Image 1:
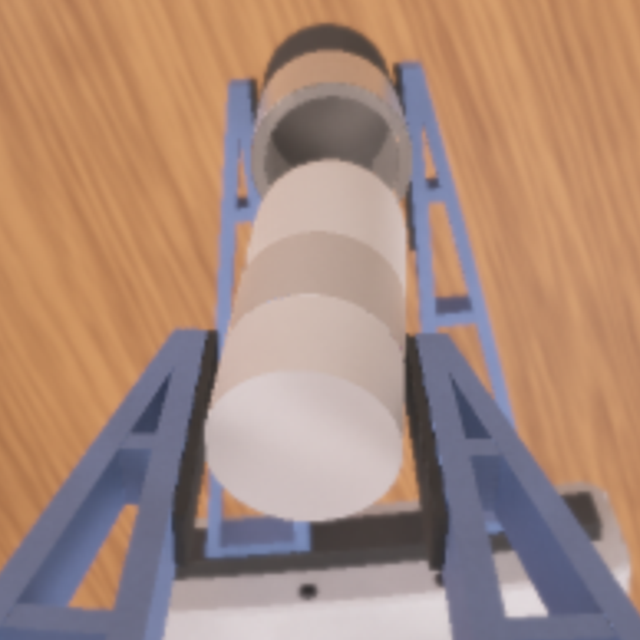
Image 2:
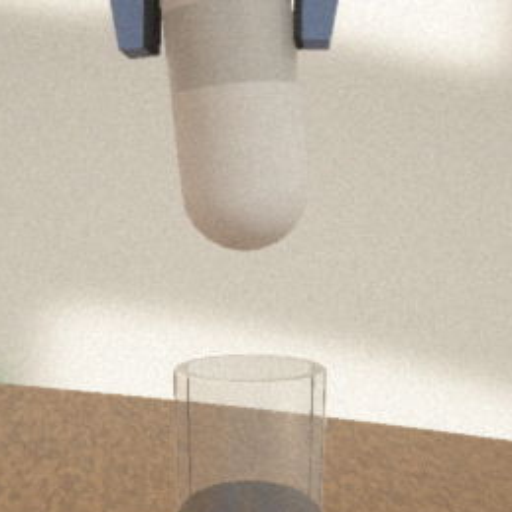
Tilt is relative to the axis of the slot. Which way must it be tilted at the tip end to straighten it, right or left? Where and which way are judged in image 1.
left
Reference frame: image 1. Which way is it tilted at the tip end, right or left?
right
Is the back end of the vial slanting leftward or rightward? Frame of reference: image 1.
It slants leftward.
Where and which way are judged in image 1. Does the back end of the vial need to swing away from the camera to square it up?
No
